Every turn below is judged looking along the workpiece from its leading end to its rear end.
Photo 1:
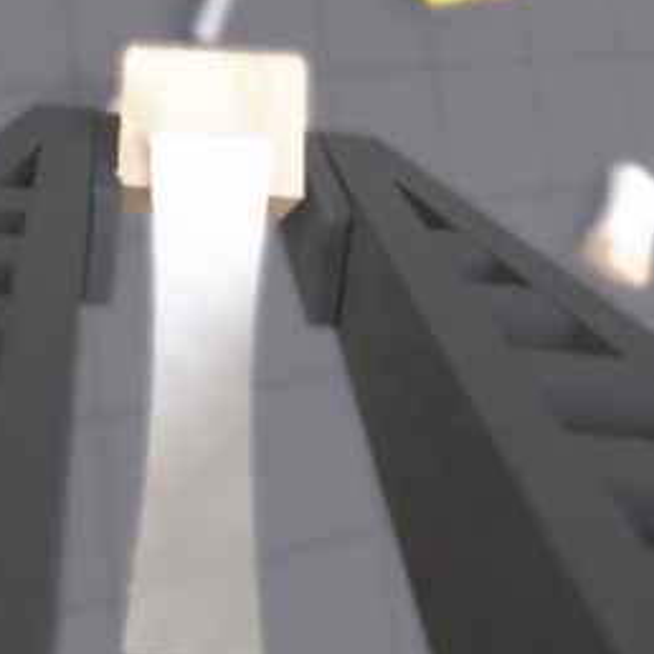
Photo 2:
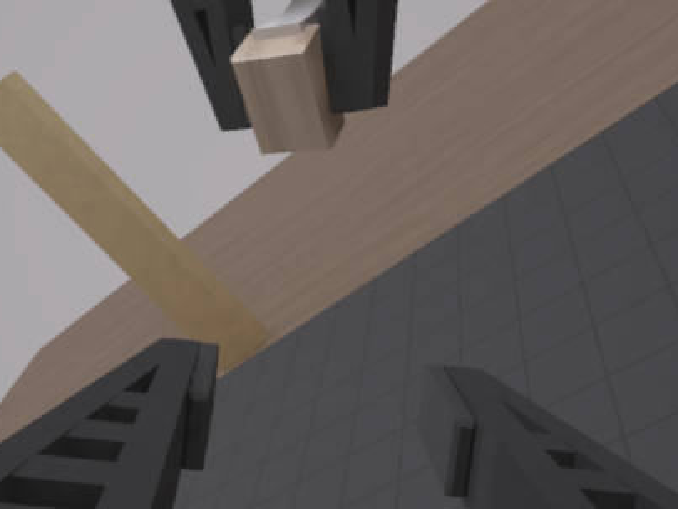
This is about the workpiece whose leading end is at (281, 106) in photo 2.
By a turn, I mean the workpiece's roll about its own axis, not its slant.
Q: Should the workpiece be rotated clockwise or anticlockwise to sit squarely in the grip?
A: anticlockwise
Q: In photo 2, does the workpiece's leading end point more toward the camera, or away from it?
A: toward
